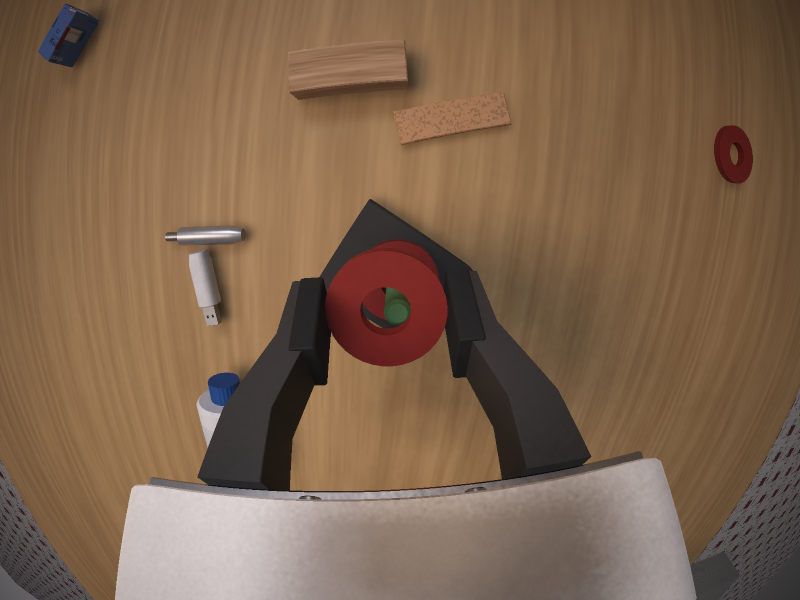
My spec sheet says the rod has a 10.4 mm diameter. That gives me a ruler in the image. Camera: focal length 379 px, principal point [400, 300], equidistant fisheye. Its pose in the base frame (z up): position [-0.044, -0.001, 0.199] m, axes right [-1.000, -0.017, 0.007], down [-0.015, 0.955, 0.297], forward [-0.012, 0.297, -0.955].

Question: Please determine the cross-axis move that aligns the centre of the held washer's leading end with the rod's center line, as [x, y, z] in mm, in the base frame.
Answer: [-3.9, 6.0, 0.0]
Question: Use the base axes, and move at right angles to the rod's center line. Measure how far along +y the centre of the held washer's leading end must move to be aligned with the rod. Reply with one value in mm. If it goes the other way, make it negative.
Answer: 6.0
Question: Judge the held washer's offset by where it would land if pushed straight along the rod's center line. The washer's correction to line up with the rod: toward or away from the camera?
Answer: Away
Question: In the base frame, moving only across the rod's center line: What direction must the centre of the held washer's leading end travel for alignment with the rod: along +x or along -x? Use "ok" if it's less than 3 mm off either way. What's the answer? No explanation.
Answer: -x
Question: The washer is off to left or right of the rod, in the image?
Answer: Left
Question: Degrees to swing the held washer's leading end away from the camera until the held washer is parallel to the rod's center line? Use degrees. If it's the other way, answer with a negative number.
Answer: 1
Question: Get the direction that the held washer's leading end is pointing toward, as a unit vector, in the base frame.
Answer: [-0.04, -0.02, -1.00]
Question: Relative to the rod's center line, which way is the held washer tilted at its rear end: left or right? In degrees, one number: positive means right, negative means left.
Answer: -2
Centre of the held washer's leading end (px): [386, 305]
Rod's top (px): [397, 313]
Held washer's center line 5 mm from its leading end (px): [385, 310]
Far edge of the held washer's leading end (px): [385, 358]
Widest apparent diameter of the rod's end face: 20 px
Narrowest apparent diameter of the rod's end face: 19 px
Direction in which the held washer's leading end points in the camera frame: [0.03, -0.32, 0.95]
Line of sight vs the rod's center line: 19°
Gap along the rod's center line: 9.3 mm
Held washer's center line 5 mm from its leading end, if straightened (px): [386, 310]
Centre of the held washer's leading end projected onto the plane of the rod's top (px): [387, 298]
